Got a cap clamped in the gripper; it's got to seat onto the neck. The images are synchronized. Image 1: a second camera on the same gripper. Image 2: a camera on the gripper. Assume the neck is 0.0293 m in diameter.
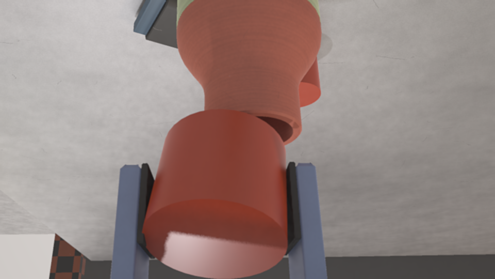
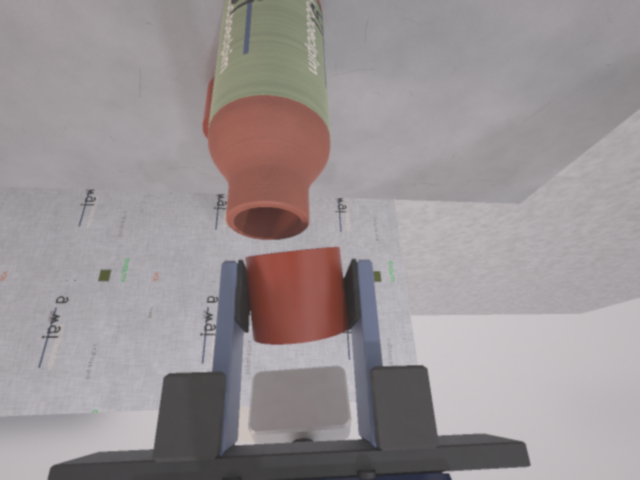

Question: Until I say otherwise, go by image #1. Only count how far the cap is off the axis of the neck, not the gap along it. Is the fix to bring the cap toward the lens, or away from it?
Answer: Away from the lens, 6 mm.
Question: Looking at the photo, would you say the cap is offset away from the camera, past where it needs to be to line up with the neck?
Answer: No
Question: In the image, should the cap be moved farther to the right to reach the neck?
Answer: Yes
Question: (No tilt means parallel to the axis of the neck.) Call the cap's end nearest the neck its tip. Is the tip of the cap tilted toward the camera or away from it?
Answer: away
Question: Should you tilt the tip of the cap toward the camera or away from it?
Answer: toward
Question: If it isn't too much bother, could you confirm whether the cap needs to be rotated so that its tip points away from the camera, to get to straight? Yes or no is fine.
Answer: No
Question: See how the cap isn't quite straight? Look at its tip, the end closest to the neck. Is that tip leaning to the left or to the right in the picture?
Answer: Right
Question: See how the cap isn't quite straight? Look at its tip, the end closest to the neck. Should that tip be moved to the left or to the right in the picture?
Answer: Left
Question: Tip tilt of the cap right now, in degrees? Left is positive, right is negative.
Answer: -4.7°
